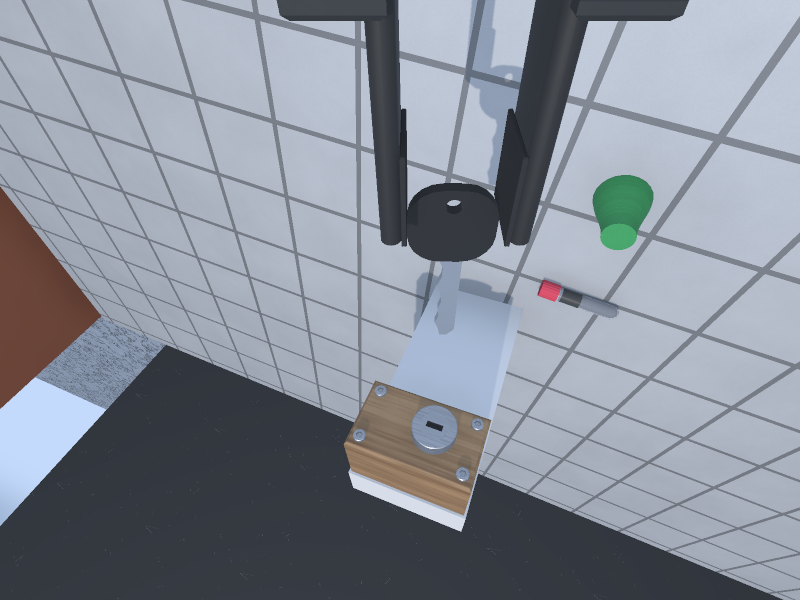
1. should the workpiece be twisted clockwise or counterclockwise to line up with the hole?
clockwise
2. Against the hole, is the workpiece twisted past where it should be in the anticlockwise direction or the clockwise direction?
anticlockwise
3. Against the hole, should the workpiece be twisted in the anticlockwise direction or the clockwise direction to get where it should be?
clockwise
